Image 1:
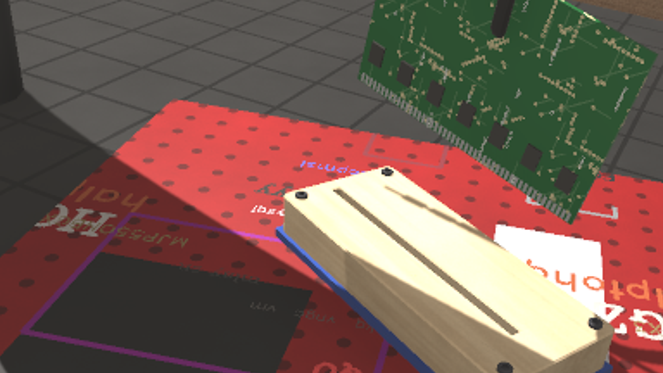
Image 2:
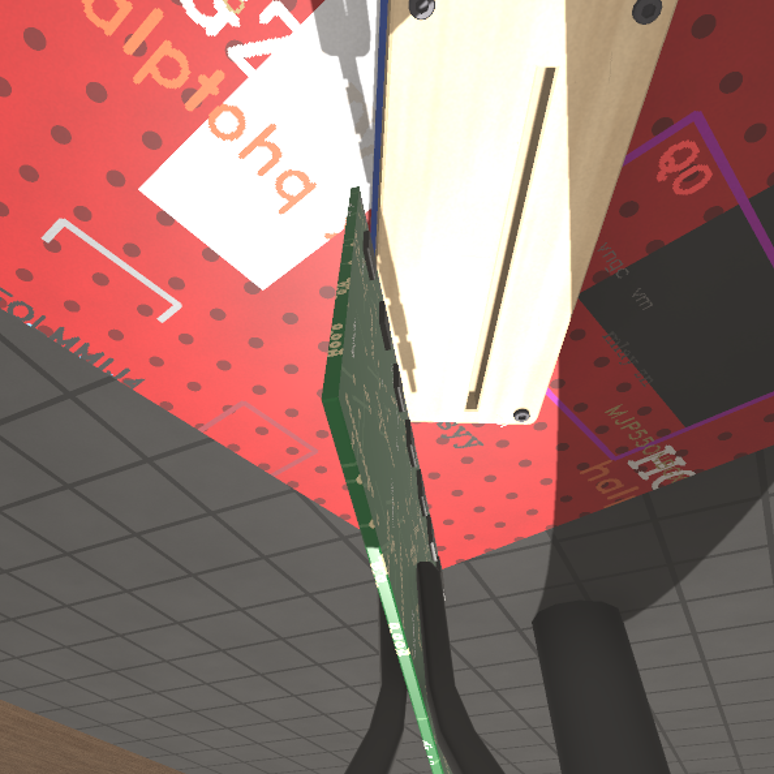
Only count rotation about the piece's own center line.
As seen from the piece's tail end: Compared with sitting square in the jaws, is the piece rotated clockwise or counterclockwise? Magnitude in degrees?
13° counterclockwise
